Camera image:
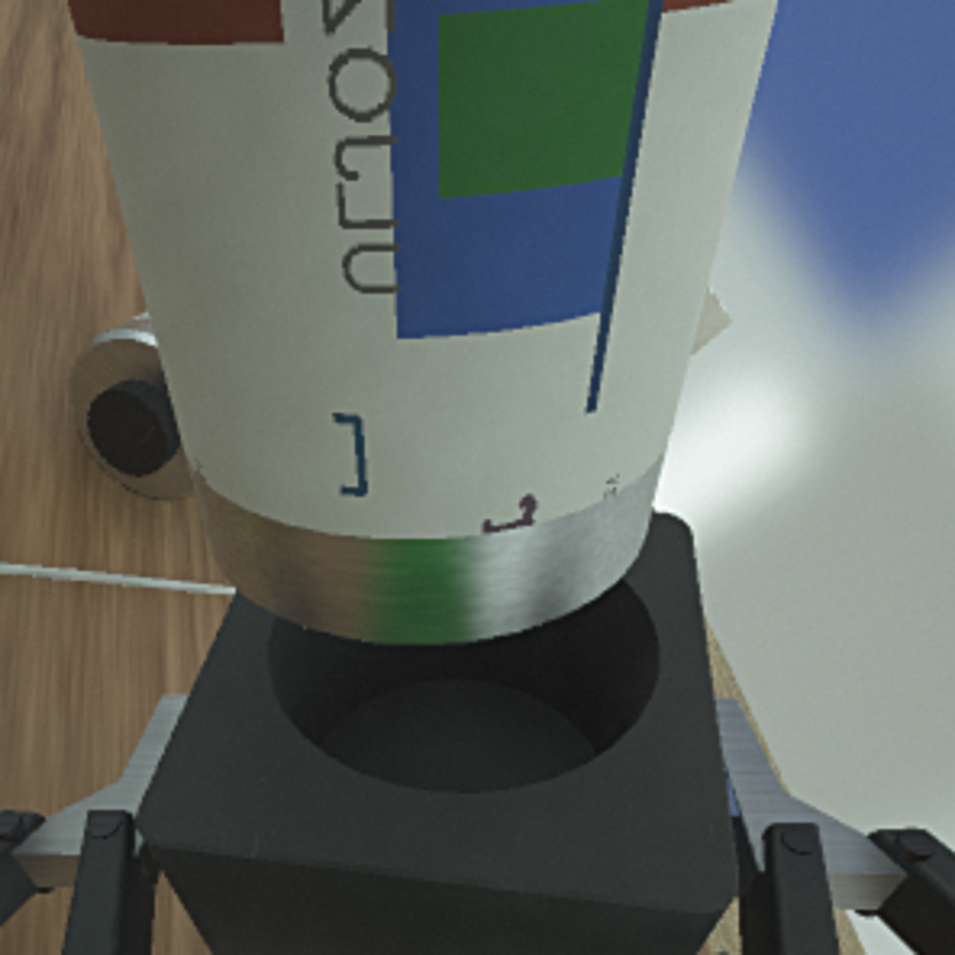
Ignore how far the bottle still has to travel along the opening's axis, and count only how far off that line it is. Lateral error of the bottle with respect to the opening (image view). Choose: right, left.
Left
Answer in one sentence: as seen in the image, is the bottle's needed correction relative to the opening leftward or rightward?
Its needed correction is rightward.
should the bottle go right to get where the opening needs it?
yes
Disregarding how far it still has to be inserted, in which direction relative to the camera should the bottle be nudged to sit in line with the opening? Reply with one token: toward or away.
away
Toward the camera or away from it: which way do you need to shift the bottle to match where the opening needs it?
Away
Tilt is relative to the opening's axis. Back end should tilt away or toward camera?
toward
